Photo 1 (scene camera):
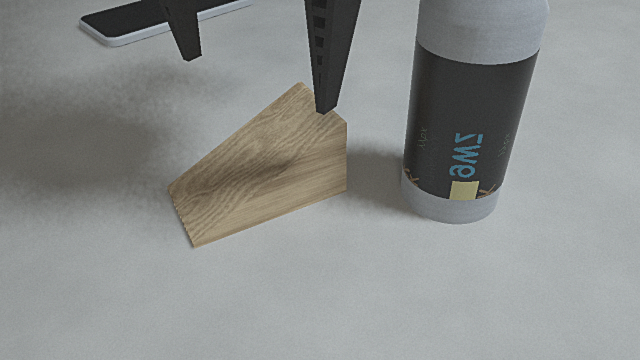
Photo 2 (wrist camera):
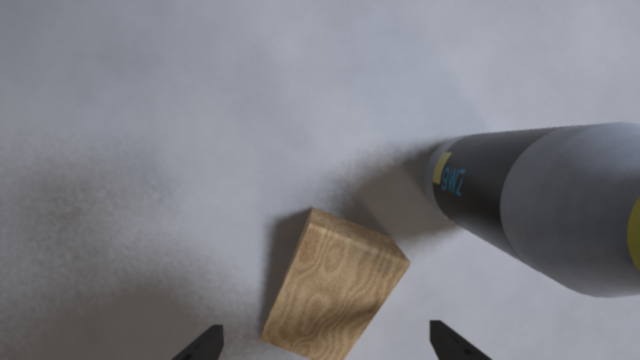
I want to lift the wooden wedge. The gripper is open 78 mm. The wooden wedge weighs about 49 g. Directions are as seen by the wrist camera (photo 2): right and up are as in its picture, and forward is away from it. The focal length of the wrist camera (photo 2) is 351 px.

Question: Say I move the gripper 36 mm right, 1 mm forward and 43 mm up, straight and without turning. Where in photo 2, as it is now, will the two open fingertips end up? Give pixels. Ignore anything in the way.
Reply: (319, 220) and (524, 216)

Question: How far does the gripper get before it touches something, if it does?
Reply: About 30 mm

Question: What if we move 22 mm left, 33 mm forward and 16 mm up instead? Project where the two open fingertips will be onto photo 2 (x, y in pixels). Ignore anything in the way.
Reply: (195, 270) and (360, 266)

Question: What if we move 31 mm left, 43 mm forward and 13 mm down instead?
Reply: (184, 321) and (339, 318)

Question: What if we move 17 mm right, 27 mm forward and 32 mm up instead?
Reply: (277, 238) and (448, 234)

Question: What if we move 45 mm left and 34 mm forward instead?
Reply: (149, 303) and (312, 299)
